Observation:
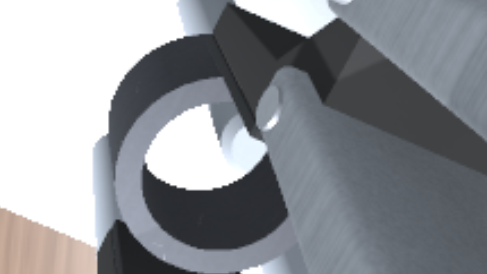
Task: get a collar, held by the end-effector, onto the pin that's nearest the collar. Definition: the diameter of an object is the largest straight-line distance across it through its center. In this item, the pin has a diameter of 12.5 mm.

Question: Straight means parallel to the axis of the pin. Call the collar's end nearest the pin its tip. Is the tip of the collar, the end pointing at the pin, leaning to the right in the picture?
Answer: No
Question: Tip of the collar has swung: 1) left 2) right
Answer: 1
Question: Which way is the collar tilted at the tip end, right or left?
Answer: Left
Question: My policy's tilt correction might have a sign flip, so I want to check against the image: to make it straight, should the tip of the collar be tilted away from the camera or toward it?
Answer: The tip should be tilted toward the camera.
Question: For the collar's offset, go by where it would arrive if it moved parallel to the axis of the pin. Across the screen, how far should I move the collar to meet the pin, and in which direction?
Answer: 7 mm to the right
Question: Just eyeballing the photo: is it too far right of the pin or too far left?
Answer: It's too far left.
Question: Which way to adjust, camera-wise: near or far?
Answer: Far.
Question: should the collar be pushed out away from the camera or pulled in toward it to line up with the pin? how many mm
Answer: pushed out away from the camera, 8 mm
